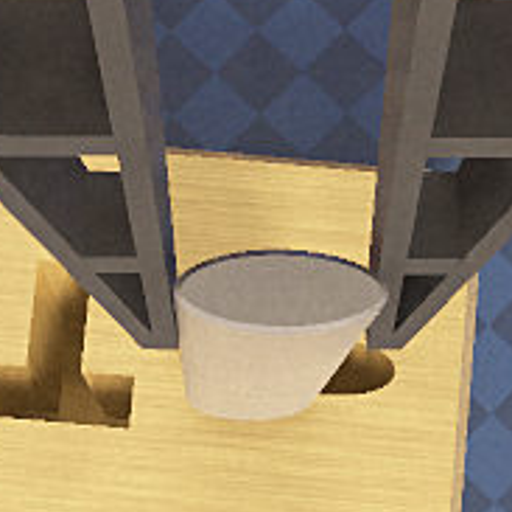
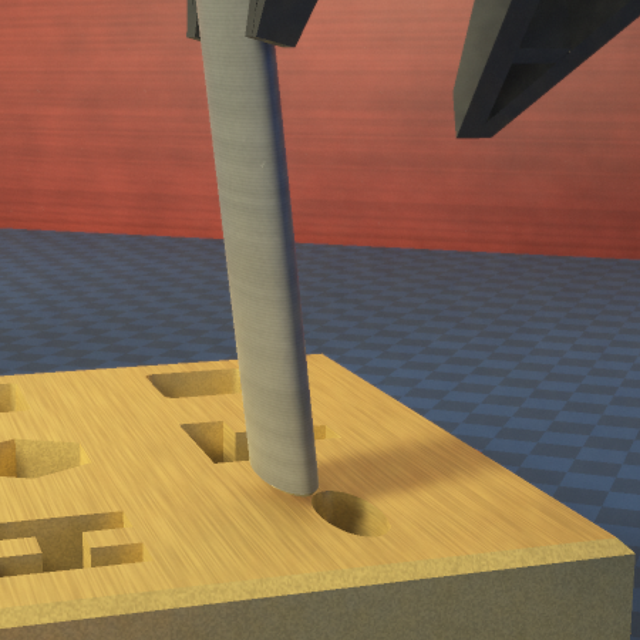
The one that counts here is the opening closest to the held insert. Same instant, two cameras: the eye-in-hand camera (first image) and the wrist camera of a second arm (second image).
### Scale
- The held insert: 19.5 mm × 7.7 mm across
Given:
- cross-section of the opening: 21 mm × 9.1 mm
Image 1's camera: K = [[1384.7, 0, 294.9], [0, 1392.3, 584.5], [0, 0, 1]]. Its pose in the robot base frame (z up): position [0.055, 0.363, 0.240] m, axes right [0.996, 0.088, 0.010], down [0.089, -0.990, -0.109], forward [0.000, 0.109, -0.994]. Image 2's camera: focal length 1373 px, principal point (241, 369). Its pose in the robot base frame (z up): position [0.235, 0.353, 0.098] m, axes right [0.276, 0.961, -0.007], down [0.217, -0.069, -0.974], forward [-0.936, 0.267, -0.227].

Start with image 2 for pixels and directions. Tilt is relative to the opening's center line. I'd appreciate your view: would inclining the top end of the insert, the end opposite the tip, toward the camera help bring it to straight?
No
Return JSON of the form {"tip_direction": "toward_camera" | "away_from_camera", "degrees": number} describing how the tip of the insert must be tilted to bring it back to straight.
{"tip_direction": "toward_camera", "degrees": 6}
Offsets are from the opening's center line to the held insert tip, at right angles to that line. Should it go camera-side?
Yes.
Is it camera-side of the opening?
No.
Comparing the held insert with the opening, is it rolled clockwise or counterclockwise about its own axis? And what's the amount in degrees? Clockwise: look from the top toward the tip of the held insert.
Counterclockwise, 5°
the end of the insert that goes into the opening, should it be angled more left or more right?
left
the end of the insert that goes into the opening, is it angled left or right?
right
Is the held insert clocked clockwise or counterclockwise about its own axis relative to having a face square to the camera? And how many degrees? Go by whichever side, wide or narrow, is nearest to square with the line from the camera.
Counterclockwise, 21°
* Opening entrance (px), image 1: (327, 365)
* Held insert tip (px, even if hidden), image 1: (249, 395)
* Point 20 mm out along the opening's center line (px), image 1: (332, 327)
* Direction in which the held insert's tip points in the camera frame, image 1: [-0.07, -0.02, 1.00]
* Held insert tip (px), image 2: (283, 475)
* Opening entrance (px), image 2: (349, 512)
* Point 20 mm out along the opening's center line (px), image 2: (351, 378)
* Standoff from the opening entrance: 2.8 mm
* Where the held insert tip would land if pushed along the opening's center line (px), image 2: (283, 493)
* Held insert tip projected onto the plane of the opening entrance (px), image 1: (250, 400)
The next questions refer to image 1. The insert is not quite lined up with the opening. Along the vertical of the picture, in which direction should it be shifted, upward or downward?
Upward
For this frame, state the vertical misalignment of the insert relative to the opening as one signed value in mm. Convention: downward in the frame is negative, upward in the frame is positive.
-5.4 mm
